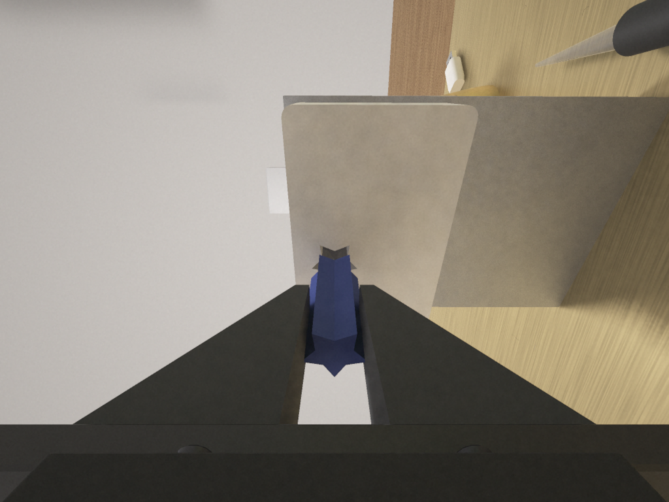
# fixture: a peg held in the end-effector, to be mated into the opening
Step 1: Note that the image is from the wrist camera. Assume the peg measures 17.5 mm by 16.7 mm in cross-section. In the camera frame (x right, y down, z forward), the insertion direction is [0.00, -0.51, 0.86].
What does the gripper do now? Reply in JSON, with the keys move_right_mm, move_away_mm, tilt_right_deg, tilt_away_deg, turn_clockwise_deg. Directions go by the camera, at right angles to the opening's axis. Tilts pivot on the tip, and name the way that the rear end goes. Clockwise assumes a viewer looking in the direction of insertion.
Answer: {"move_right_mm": 0.1, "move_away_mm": -0.1, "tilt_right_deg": 0, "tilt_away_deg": 0, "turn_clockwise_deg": 0}
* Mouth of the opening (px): (334, 262)
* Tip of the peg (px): (334, 271)
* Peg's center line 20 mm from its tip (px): (334, 308)
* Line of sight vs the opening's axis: 33 deg
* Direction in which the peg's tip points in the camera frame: [0.00, -0.51, 0.86]
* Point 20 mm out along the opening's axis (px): (334, 295)
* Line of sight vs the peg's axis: 35 deg
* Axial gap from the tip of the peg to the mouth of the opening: 6.2 mm
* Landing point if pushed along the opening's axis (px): (334, 262)
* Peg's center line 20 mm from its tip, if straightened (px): (334, 308)
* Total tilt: 0 deg
